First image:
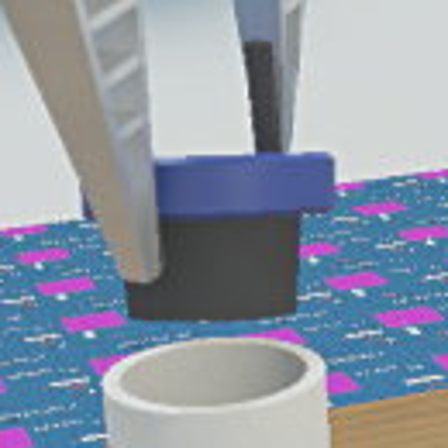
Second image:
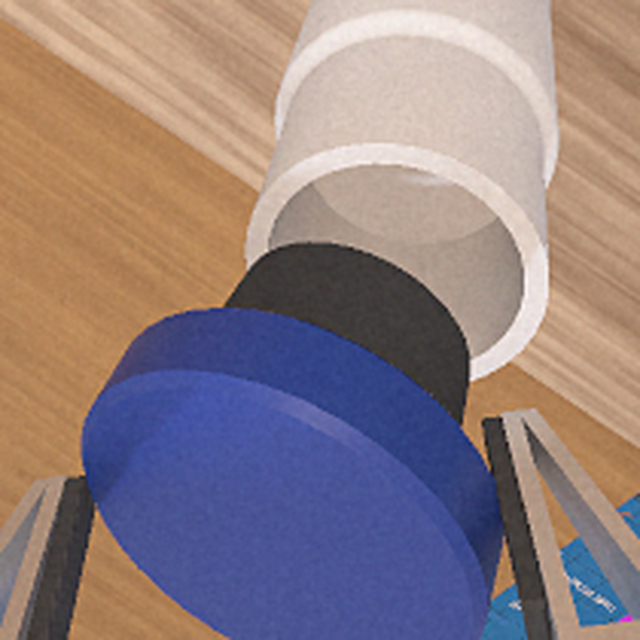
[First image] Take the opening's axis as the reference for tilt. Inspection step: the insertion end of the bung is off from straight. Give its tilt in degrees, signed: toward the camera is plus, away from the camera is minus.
12°
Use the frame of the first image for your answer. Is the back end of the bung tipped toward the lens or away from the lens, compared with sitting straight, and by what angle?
Away from the lens, 12°
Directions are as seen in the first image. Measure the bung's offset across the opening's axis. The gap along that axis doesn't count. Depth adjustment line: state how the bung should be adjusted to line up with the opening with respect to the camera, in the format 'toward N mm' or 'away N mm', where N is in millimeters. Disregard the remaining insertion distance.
toward 4 mm
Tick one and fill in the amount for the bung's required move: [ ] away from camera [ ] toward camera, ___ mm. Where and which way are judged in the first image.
Toward camera, 4 mm
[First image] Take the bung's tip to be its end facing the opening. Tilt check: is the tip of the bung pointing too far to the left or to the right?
left
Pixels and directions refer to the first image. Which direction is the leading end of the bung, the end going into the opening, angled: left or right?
left
